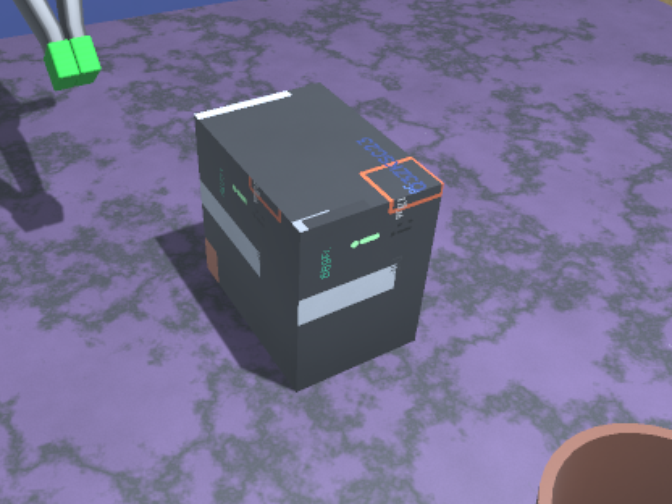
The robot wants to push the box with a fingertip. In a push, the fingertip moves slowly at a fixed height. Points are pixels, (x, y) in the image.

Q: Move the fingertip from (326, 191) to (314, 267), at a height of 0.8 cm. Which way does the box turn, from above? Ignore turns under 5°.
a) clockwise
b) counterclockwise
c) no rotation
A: b
